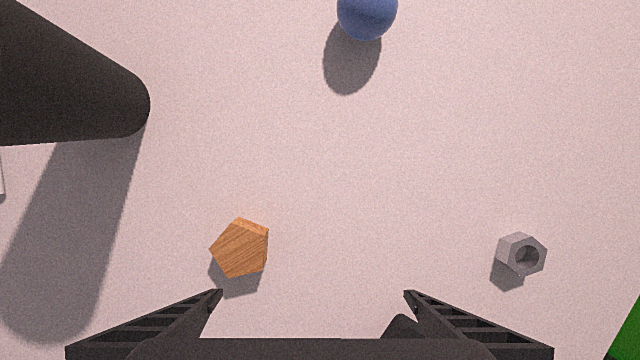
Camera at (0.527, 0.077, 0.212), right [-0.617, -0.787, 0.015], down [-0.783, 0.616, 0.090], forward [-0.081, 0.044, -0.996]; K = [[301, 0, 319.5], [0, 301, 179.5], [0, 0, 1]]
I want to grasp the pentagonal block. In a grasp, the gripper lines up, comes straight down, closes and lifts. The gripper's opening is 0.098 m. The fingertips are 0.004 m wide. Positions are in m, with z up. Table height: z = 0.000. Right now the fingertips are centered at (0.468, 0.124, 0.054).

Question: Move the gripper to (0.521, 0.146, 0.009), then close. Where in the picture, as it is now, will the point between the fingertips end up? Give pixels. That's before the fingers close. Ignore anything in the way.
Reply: (240, 222)

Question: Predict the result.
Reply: A finger catches its edge, and pushes it aside.
